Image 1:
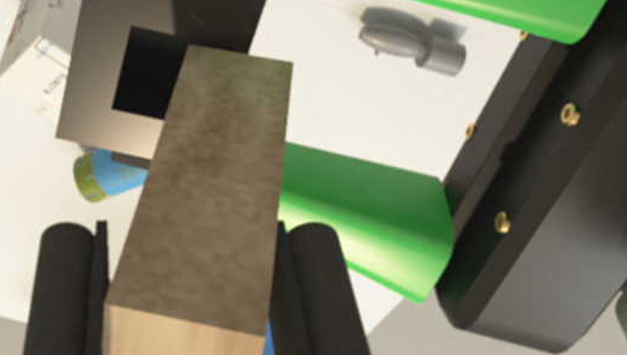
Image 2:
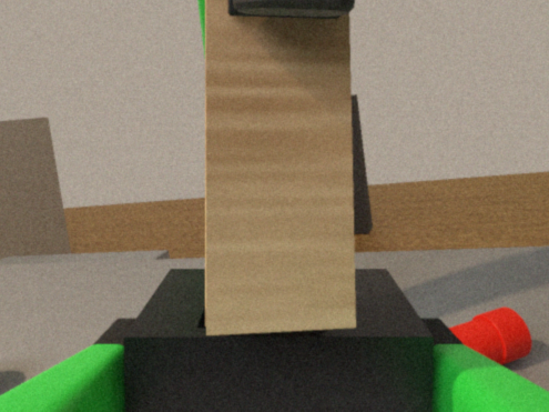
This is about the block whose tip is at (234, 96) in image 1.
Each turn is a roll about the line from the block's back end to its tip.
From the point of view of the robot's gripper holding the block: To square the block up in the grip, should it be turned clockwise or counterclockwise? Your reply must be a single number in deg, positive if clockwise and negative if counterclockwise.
-4
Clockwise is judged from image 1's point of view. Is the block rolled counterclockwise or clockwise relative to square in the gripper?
Clockwise
